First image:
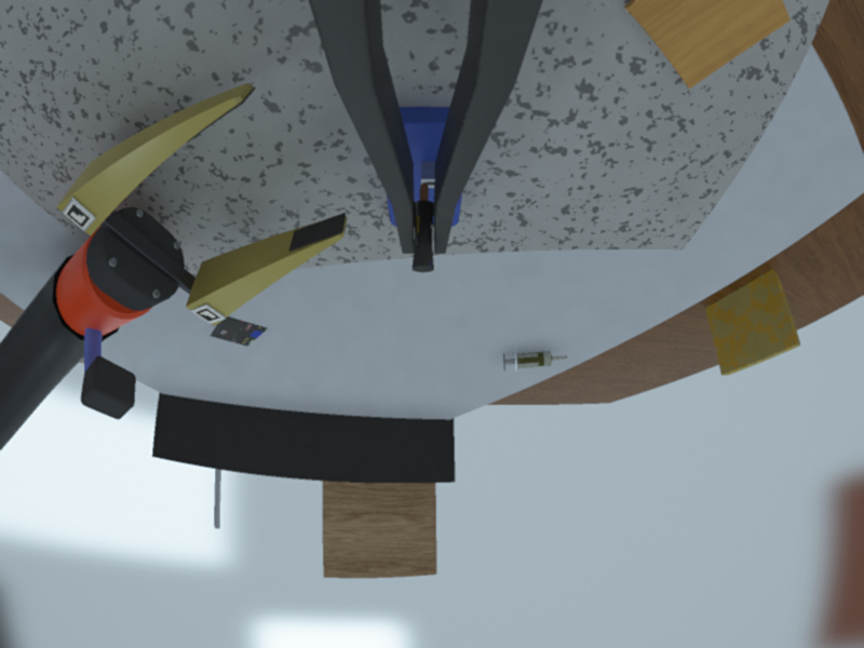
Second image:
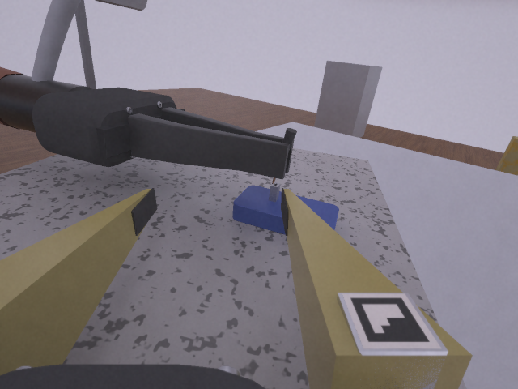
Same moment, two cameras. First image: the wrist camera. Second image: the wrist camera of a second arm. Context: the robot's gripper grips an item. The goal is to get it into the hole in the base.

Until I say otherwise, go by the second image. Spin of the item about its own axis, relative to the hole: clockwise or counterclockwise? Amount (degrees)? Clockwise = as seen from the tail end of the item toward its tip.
Unclear from this view: somewhere between 33° clockwise and 9° counterclockwise. A closer look or another angle would help.
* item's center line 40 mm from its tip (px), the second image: x=291, y=131
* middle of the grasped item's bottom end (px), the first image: x=424, y=183
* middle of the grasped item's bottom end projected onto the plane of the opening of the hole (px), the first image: x=424, y=181
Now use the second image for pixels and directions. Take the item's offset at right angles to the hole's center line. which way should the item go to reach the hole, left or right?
right
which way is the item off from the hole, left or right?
left
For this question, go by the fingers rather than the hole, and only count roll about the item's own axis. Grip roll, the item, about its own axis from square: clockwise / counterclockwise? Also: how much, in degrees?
Unclear from this view: somewhere between 22° clockwise and 20° counterclockwise. A closer look or another angle would help.
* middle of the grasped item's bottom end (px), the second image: x=272, y=183
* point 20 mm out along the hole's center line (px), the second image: x=279, y=158
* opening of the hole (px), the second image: x=275, y=184
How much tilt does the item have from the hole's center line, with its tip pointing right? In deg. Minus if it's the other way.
-10
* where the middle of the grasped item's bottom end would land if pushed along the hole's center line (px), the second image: x=272, y=185
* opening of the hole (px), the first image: x=430, y=183
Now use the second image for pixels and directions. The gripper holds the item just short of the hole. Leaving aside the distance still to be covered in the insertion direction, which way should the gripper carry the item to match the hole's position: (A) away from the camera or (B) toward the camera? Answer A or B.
A
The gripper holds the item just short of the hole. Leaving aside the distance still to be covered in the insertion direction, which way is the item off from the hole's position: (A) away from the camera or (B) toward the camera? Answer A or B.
B
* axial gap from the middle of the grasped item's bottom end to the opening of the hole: 0.14 cm
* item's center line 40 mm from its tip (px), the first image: x=423, y=267
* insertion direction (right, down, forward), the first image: [-0.01, -0.92, 0.38]
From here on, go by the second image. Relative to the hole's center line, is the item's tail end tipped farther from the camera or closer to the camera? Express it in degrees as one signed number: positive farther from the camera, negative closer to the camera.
-3
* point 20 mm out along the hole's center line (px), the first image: x=430, y=217
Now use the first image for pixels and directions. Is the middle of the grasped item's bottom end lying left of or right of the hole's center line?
left
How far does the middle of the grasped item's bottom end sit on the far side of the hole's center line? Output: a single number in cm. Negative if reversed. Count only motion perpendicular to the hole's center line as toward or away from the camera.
-0.16
